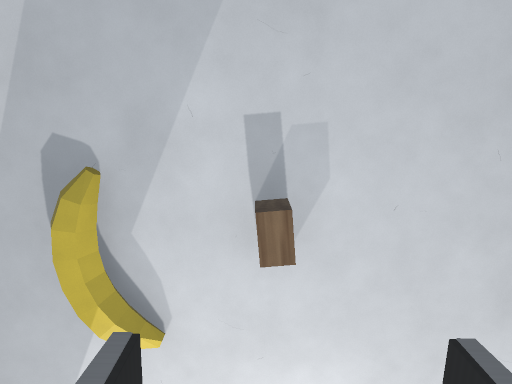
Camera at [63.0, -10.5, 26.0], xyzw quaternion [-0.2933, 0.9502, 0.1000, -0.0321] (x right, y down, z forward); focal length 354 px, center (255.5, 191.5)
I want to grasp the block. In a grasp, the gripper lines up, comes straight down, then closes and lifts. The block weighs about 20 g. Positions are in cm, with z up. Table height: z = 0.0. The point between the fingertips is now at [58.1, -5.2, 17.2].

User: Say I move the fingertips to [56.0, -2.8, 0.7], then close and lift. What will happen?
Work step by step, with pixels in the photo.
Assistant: Open fingertips: [217, 253] and [330, 255]
Their height above the table: 0.7 cm
Way in: clear.
The fingers overlap it by 2.7 cm from their tips.
Width at the pads: 2.4 cm
Once gripped, the pads press on it head-on.
Weight: about 20 g
Center of mass: [274, 231], 1.7 cm horizontally from the middle of where it's gripped
The pads can hold that.
Answer: It's held firmly, and lifts cleanly.
